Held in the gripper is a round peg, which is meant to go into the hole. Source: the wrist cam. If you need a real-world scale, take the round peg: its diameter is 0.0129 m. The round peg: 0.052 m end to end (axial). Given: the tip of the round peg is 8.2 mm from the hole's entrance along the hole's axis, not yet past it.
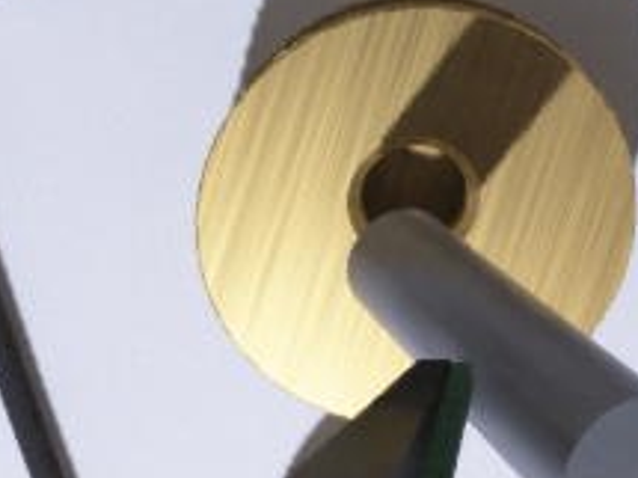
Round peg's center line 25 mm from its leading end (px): [490, 344]
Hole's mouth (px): [414, 200]
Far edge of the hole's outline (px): [417, 251]
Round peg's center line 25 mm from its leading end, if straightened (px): [402, 349]

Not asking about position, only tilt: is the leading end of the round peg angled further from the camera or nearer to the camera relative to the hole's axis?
Nearer
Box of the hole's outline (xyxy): [359, 148, 468, 251]
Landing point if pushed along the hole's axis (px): [399, 239]
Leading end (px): [399, 262]

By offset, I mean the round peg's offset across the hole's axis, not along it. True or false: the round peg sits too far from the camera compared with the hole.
True

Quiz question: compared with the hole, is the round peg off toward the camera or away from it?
Away from it
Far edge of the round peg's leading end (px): [401, 313]

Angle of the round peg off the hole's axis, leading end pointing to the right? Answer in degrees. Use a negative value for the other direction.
-20

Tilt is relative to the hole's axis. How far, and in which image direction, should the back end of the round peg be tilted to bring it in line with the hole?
20° to the left
